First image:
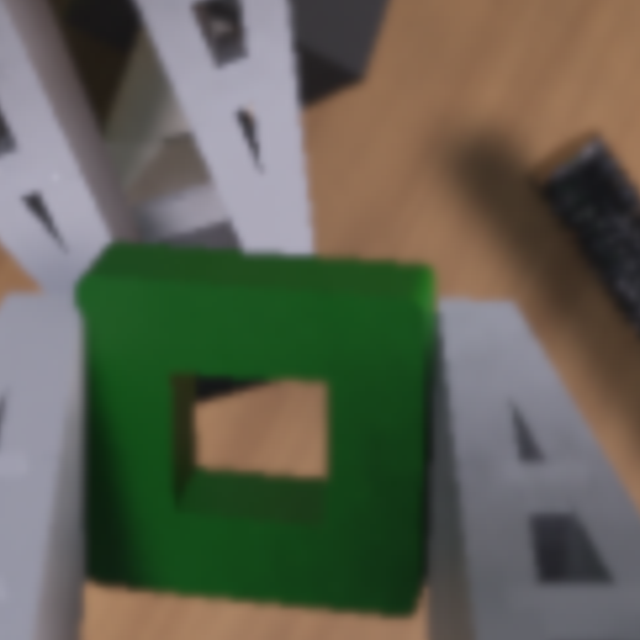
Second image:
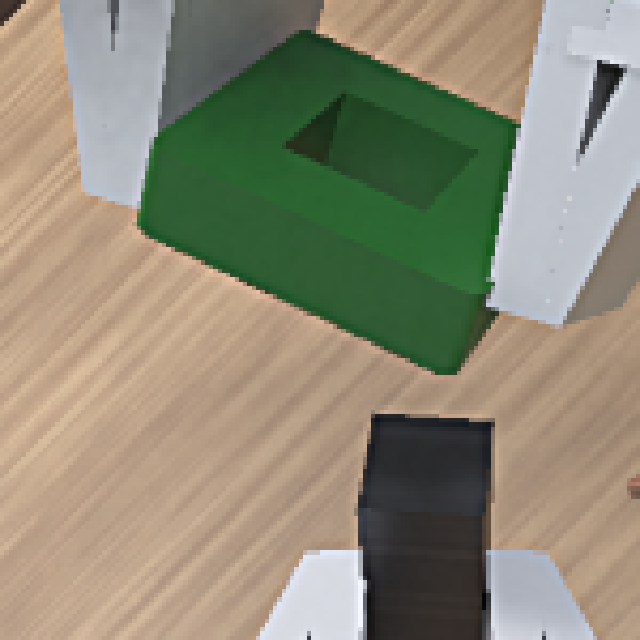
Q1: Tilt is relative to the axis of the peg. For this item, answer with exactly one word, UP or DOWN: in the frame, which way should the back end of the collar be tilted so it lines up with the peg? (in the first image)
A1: UP
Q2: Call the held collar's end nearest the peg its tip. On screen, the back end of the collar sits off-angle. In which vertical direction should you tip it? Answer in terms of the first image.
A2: Up
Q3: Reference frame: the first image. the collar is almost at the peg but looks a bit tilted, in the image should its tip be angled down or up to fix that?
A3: its tip should be angled down.
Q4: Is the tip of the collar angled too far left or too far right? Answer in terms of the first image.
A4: Too far right
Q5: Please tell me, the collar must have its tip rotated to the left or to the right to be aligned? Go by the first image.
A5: To the left.
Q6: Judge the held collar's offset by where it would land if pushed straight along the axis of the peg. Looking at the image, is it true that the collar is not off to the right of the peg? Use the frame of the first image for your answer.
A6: No
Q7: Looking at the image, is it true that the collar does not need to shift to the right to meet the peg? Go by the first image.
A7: Yes
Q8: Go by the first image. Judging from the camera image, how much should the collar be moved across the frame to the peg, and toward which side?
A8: 3.7 mm toward the left
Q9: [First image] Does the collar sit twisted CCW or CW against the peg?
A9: It sits twisted 17.3° CW.
